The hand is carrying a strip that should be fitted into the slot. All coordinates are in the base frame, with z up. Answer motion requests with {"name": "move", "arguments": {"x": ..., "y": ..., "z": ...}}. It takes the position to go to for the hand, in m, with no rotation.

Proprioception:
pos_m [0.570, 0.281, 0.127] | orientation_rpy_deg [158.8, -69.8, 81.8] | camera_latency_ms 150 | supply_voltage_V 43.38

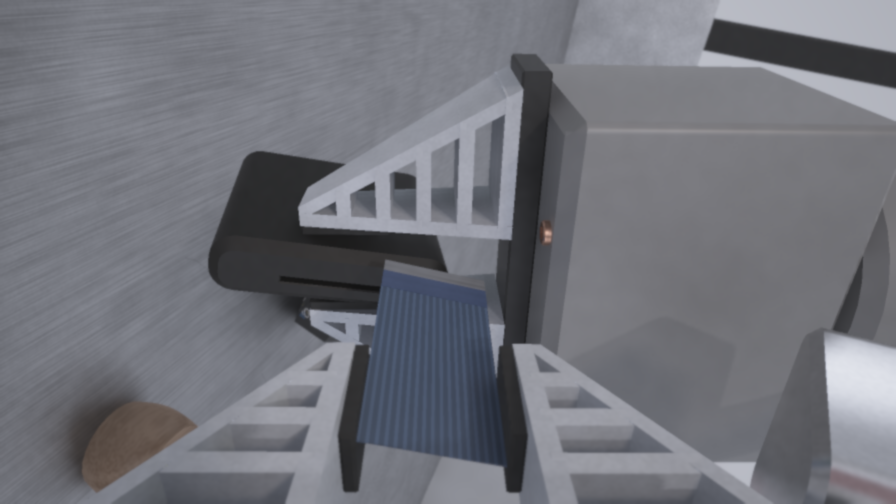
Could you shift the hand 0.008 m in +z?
{"name": "move", "arguments": {"x": 0.570, "y": 0.281, "z": 0.135}}
